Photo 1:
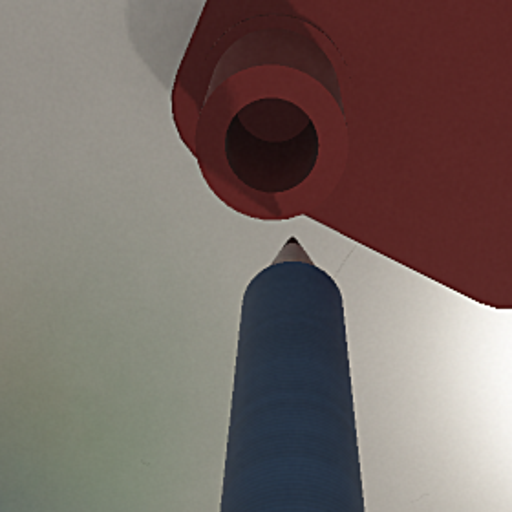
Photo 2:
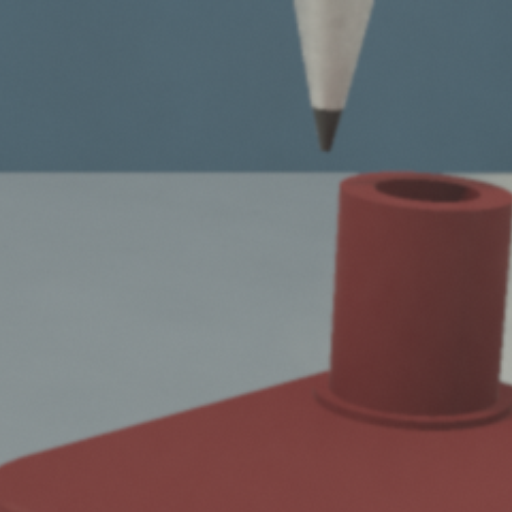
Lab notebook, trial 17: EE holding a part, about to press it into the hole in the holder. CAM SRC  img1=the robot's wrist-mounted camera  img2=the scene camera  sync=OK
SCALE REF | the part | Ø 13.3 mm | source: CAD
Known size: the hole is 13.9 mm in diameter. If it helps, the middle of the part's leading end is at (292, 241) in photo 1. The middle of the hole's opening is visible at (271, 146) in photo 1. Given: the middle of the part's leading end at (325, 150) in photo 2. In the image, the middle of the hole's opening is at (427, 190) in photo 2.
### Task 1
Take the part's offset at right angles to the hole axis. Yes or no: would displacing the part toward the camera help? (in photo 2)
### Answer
No
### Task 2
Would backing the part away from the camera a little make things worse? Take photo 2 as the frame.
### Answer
No
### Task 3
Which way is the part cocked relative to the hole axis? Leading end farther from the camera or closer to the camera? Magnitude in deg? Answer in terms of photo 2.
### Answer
0°
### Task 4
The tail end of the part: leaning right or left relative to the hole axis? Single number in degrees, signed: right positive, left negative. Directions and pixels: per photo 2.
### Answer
0
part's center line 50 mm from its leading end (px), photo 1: (292, 428)
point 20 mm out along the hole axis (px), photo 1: (268, 193)
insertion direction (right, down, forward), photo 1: [0.00, -0.58, 0.81]
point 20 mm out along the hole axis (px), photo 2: (438, 32)
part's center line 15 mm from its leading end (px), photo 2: (331, 31)
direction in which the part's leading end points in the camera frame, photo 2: [-0.08, 0.93, 0.36]
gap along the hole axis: 4.2 mm
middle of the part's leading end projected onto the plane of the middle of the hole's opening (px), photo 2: (323, 183)
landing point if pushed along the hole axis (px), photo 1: (292, 230)
